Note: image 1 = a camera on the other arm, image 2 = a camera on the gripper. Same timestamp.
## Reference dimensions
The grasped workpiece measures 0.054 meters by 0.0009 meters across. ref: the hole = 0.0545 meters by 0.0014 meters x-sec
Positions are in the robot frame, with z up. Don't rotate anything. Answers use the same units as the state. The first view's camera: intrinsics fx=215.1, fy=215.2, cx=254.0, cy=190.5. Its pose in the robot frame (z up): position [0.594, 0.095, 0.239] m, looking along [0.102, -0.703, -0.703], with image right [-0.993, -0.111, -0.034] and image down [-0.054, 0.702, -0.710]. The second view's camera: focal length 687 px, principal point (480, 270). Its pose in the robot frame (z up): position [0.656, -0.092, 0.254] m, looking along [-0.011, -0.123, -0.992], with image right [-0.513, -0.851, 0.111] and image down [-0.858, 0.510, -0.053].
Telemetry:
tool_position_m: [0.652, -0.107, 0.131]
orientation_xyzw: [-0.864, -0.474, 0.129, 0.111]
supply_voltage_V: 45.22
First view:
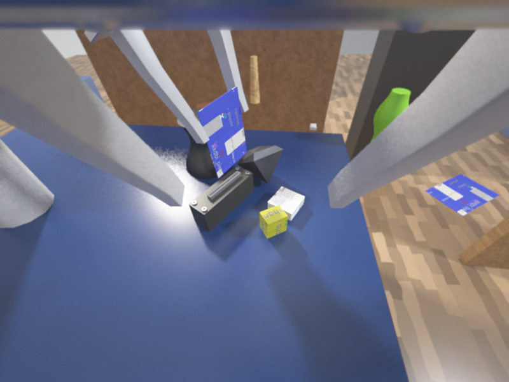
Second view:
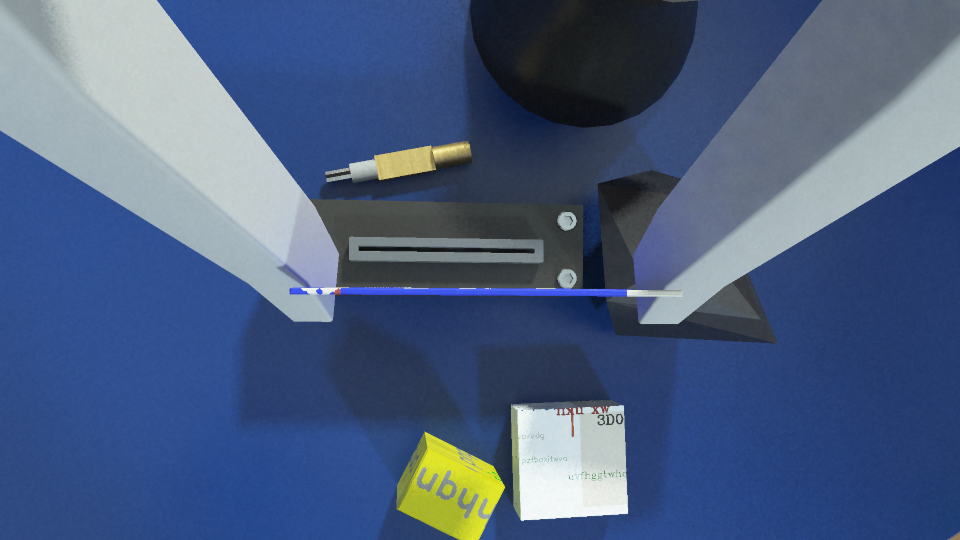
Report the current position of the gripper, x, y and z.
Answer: [0.652, -0.107, 0.131]
